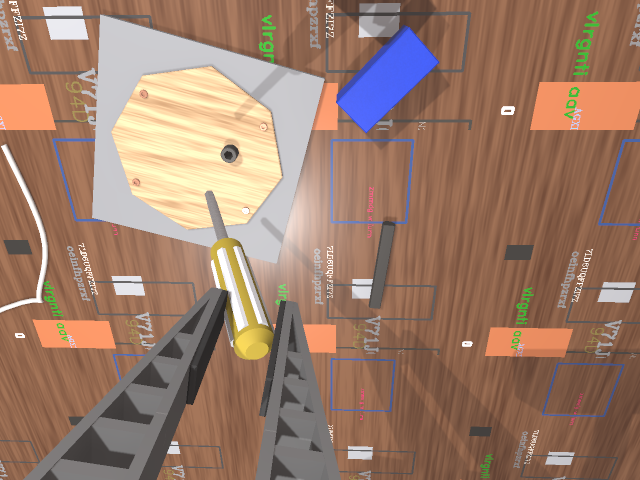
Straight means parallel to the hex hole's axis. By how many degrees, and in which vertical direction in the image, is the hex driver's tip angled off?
5° up

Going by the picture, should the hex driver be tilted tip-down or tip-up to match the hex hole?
tip-down

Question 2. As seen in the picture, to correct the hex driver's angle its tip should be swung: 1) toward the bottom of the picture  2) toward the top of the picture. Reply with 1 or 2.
1

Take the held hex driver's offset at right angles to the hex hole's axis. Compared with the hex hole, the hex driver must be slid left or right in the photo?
Right

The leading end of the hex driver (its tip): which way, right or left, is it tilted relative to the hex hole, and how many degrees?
Left, 21°

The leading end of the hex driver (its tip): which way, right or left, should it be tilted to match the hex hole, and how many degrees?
Right, 21°

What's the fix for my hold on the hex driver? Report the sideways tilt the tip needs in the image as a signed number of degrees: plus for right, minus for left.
21°

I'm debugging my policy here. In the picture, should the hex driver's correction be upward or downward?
Upward

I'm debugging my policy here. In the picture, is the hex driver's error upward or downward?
Downward
